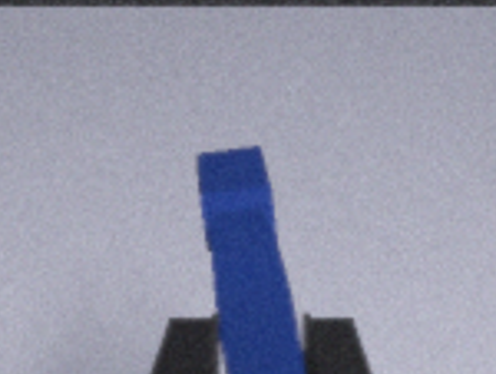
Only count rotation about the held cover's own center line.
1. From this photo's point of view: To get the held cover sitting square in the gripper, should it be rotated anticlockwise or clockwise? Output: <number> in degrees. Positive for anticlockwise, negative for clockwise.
-6
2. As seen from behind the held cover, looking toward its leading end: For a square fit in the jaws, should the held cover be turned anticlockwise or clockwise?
clockwise
